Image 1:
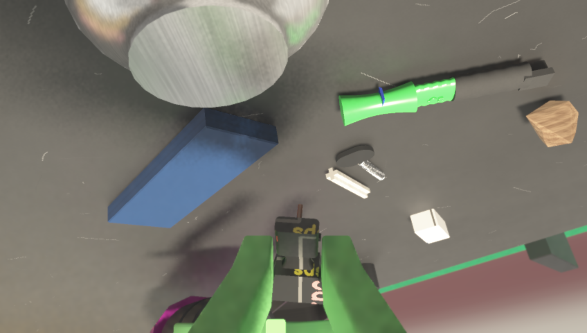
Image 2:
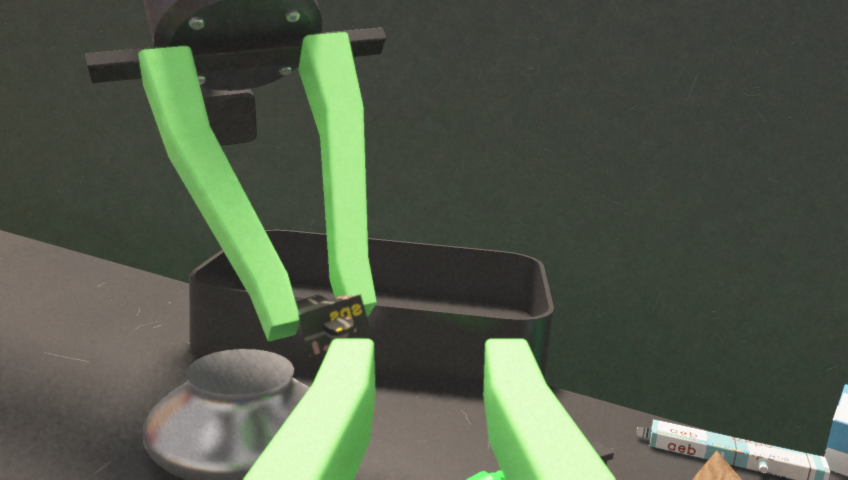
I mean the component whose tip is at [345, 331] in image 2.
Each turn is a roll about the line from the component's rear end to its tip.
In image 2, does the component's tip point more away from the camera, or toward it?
Toward
